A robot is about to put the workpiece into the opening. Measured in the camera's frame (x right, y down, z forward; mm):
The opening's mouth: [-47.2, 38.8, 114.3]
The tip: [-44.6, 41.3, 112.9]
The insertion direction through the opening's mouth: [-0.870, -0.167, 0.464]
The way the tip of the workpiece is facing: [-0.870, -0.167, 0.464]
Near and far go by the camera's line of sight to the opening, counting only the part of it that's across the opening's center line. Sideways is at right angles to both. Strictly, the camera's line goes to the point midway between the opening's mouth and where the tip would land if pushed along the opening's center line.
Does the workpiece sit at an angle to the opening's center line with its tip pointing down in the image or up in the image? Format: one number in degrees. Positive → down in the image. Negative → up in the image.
0
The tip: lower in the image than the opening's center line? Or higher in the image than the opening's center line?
lower
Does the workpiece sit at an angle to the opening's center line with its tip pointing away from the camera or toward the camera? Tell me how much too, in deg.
0°
